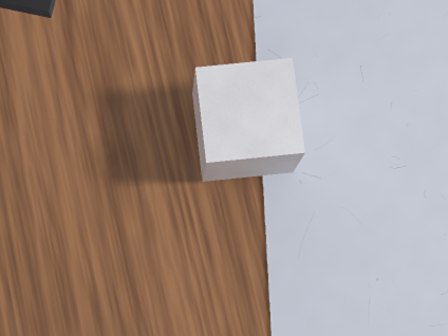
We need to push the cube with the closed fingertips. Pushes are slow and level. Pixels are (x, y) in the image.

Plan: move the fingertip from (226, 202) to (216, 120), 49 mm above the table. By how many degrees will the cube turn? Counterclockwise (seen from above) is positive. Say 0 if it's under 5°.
-30
